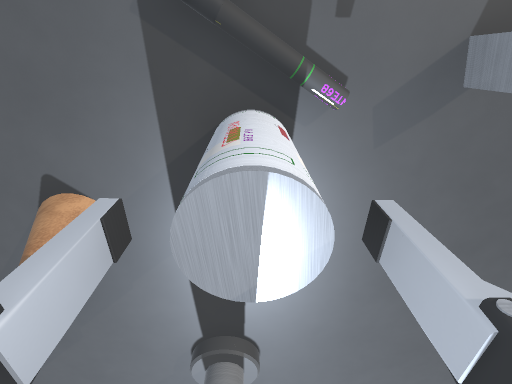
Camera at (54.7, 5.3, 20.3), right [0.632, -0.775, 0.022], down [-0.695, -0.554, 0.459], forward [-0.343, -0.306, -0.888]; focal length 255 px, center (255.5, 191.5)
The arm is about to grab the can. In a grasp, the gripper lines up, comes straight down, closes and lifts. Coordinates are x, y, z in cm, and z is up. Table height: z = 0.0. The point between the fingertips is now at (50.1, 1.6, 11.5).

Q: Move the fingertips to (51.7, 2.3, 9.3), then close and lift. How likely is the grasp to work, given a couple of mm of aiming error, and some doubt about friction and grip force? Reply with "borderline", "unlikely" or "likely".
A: borderline
